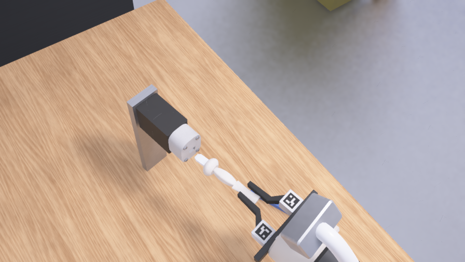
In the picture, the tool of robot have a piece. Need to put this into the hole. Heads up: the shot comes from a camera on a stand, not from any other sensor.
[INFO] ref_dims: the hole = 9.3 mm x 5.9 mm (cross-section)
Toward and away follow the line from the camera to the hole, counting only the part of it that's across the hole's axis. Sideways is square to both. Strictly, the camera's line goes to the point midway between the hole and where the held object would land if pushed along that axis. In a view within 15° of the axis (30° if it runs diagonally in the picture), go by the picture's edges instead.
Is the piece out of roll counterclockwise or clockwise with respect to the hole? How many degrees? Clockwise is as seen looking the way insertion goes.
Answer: Hard to tell from this view: probably between 18.0 degrees clockwise and 37.0 degrees counterclockwise. I'd look again from closer, or from another side.
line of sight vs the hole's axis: 67.9 degrees
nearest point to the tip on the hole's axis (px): (197, 154)
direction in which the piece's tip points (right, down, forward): [-0.79, -0.53, 0.30]
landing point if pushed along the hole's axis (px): (190, 151)
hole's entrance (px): (192, 150)
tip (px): (196, 156)
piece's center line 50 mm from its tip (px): (233, 183)
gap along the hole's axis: 8 mm
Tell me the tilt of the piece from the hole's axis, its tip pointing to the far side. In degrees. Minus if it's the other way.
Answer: -1.6
